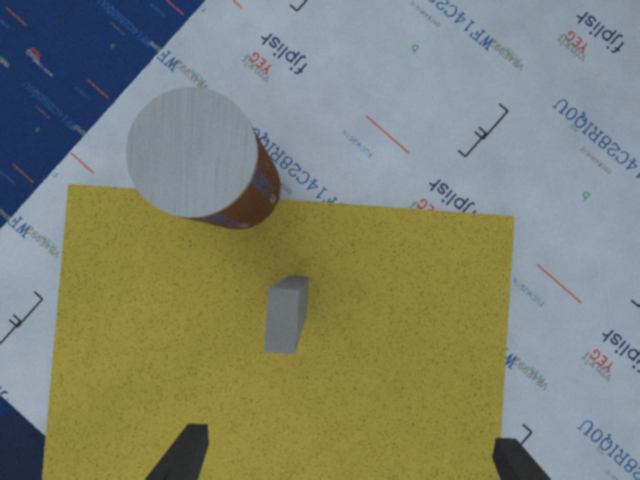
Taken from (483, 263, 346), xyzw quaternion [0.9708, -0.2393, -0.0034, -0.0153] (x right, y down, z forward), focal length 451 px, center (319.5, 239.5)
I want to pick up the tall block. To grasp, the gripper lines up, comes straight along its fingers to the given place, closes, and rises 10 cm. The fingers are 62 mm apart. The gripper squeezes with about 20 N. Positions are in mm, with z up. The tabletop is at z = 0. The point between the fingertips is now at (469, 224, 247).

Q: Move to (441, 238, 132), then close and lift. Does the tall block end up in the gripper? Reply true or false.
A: false

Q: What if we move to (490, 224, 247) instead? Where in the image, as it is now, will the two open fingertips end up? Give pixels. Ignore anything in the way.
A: (292, 390) and (578, 402)

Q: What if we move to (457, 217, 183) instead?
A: (235, 396) and (408, 404)
